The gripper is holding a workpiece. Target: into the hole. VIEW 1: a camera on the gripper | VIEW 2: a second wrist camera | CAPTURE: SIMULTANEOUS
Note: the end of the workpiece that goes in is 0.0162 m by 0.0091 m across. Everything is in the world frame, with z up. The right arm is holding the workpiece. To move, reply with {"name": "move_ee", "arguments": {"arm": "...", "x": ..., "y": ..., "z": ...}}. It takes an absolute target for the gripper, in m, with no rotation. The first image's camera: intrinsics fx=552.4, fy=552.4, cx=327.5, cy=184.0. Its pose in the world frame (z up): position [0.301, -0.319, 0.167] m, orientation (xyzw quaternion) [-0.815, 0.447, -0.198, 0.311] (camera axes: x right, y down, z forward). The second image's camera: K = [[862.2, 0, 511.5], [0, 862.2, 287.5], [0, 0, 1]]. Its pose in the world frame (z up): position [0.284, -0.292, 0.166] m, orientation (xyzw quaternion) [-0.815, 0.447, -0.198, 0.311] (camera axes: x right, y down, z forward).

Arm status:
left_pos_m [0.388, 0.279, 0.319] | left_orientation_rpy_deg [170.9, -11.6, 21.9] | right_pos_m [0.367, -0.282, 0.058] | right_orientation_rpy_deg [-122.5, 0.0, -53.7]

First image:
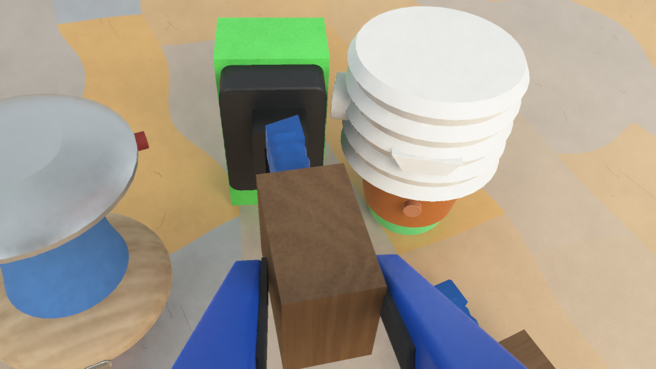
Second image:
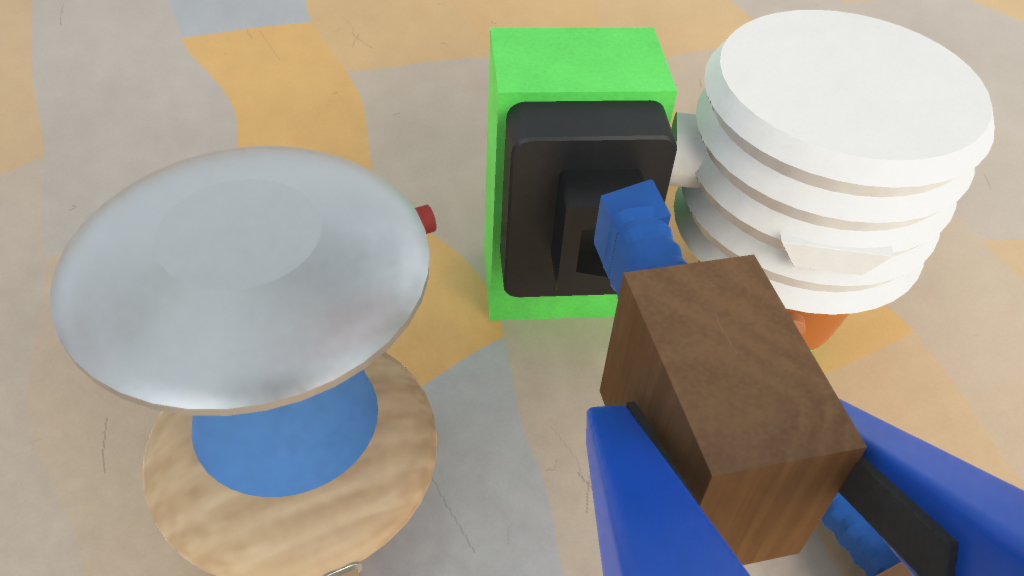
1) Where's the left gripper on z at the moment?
0.319

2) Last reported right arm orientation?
[-122.5, 0.0, -53.7]

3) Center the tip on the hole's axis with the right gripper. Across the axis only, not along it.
{"name": "move_ee", "arguments": {"arm": "right", "x": 0.367, "y": -0.282, "z": 0.043}}
